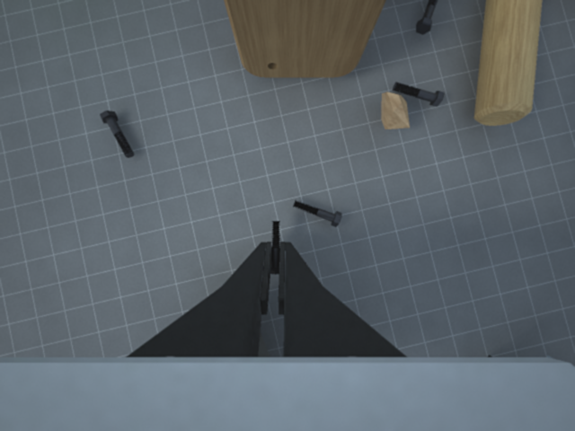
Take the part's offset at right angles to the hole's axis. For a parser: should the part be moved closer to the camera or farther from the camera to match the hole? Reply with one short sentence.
It should be moved closer to the camera.
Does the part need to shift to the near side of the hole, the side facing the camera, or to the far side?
near
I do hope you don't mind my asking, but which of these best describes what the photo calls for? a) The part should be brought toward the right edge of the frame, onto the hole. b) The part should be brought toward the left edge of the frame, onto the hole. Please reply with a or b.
b
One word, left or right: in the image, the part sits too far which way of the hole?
right
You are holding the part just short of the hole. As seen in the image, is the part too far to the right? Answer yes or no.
Yes
